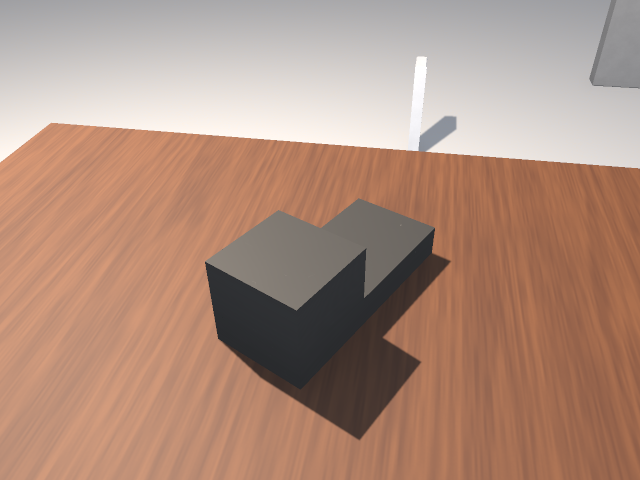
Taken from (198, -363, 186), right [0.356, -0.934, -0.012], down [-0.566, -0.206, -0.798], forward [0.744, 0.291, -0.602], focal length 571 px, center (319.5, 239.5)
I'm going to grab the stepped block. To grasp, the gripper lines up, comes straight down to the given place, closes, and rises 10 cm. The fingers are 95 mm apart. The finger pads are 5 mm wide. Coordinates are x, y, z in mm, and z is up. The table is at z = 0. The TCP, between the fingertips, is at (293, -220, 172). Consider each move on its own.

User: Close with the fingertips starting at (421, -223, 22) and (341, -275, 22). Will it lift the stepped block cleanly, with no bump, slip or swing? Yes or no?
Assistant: No

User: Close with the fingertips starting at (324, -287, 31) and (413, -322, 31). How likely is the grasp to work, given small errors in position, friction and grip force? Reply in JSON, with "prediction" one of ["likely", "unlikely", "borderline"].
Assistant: {"prediction": "likely"}

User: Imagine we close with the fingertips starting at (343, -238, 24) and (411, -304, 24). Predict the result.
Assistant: It slips out as the fingers close.

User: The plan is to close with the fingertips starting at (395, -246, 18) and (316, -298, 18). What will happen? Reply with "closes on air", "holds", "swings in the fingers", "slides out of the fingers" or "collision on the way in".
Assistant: slides out of the fingers

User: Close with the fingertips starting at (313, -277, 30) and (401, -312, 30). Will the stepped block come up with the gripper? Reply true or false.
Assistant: true

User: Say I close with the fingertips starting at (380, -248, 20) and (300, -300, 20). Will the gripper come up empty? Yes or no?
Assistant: Yes
